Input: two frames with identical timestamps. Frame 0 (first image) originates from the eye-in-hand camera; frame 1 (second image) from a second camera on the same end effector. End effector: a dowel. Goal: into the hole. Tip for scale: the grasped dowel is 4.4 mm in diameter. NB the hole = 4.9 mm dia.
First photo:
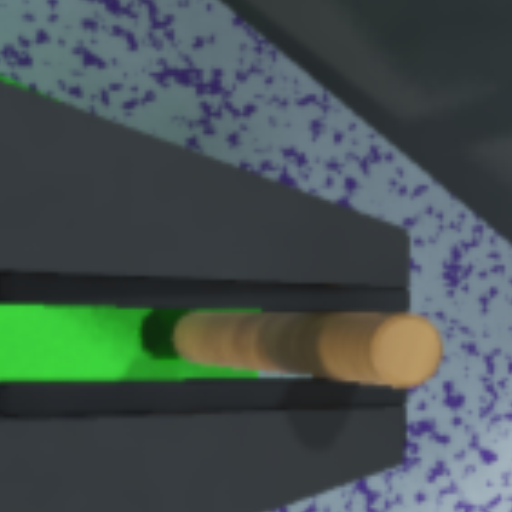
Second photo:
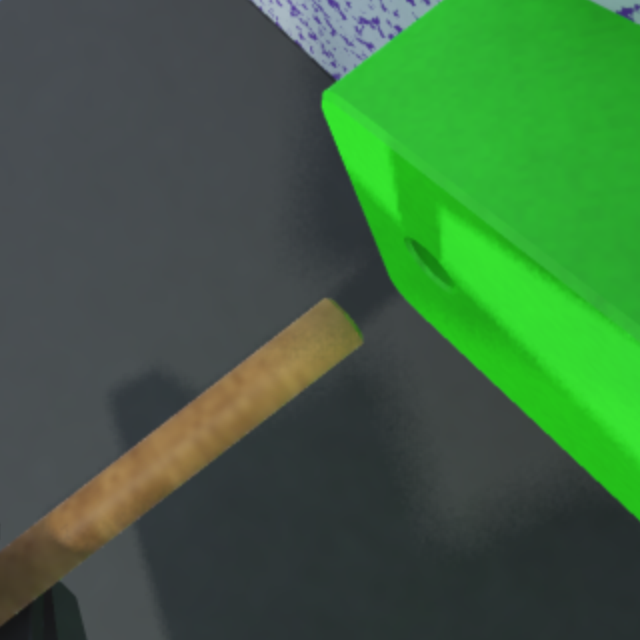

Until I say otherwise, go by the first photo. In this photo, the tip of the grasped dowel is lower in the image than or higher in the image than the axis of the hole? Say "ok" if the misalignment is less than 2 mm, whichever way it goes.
ok
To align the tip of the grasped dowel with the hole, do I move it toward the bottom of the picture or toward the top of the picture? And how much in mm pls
0 mm
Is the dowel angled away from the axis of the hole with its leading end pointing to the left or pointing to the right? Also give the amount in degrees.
0°
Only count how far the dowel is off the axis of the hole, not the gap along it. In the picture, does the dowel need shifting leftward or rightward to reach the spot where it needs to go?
It needs shifting leftward.
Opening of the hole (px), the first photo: (170, 332)
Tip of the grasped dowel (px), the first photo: (199, 337)
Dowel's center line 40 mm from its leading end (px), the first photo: (356, 347)
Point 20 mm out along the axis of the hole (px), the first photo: (232, 335)
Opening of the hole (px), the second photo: (429, 265)
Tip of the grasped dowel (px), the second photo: (346, 318)
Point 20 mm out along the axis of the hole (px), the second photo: (223, 425)
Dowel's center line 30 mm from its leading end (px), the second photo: (39, 557)
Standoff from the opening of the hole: 7 mm
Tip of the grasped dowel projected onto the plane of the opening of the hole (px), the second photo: (423, 258)
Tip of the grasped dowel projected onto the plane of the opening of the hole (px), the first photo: (177, 336)
